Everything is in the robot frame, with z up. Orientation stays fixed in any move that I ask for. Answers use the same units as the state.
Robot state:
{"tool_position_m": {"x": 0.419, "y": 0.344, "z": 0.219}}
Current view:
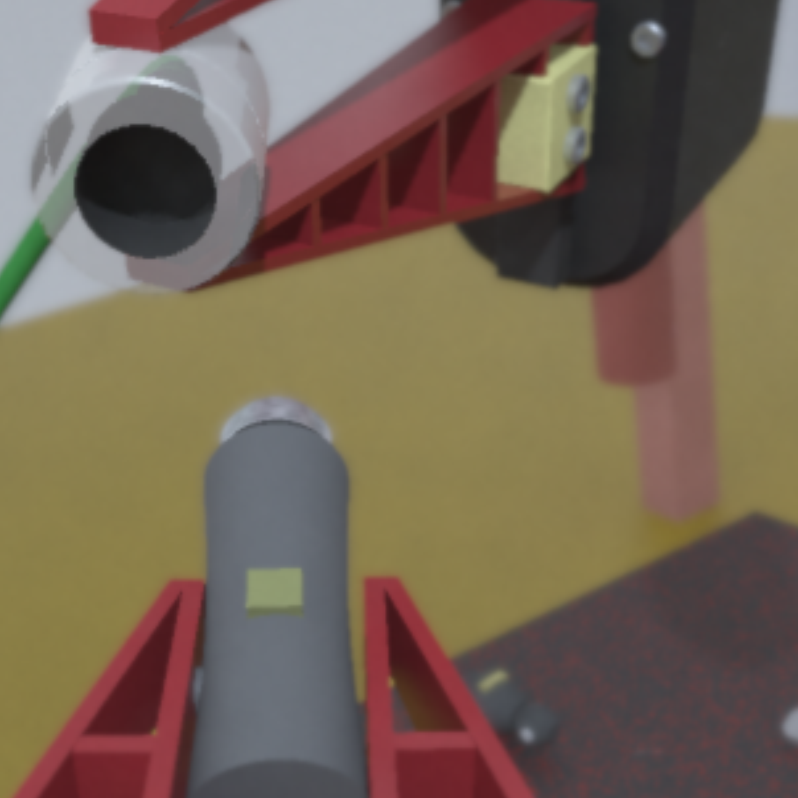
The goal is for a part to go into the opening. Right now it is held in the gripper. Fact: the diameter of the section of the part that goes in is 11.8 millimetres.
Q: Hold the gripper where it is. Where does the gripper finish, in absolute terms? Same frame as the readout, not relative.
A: {"x": 0.419, "y": 0.344, "z": 0.219}
